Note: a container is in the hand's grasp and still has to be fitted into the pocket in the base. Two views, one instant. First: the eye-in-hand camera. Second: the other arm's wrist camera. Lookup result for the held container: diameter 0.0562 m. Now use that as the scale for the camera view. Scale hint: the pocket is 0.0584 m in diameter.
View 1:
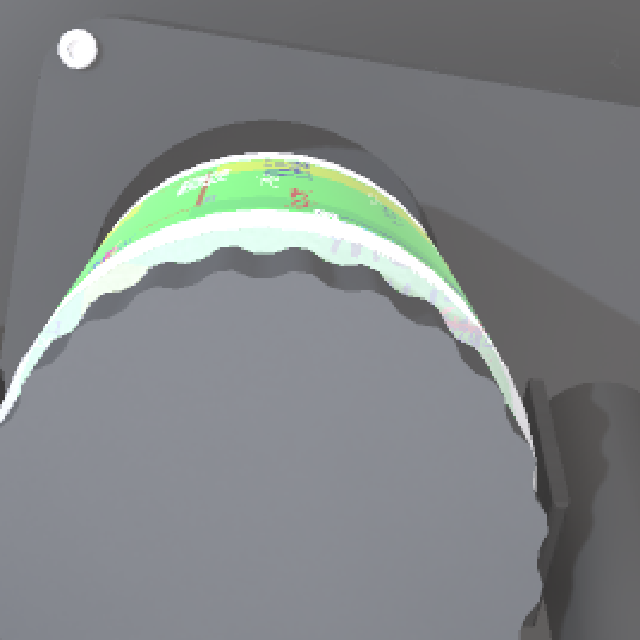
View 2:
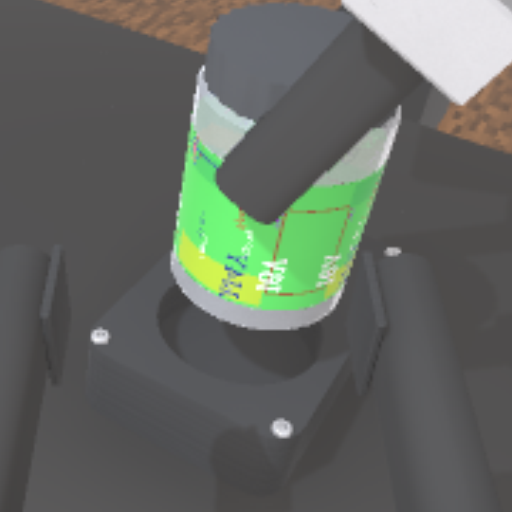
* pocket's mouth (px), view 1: (263, 301)
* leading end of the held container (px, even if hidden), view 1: (265, 342)
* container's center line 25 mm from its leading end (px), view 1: (263, 388)
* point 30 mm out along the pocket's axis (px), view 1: (268, 346)
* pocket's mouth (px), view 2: (240, 323)
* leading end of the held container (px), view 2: (255, 274)
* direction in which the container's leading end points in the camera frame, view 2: [-0.09, 0.74, 0.66]
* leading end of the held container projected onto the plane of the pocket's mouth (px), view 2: (243, 324)
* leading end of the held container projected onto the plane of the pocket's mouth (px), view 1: (262, 309)

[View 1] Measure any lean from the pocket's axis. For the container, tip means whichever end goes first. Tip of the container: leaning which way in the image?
Right

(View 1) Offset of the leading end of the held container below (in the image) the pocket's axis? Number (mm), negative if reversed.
1.2

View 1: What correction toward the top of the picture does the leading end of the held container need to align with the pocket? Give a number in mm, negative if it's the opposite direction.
1.2

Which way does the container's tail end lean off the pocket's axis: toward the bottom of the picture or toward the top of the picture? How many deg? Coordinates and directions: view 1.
down, 0.2 degrees

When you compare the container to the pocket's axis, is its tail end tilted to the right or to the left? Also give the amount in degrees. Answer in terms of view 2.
0.0 degrees
